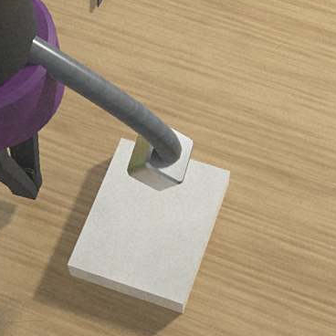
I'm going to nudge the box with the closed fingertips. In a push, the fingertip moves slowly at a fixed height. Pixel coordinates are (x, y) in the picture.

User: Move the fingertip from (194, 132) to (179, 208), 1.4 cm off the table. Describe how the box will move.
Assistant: It slides, and turns clockwise by about 10° (seen from above).

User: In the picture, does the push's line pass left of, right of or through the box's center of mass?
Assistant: Right of it
